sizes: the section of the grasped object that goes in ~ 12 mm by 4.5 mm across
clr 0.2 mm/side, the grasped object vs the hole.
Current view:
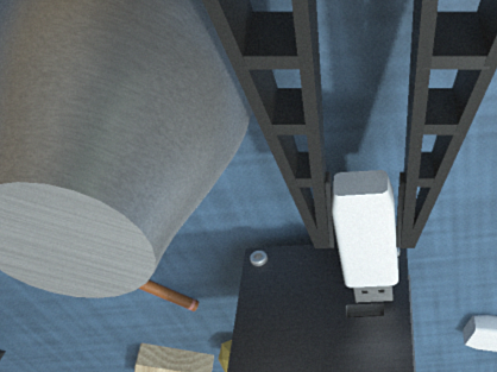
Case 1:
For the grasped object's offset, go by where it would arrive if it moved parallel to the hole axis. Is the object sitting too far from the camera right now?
Yes

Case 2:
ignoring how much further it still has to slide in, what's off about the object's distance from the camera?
it's too far

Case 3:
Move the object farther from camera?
No

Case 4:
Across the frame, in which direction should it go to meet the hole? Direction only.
left

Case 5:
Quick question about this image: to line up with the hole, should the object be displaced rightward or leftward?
It should be displaced leftward.
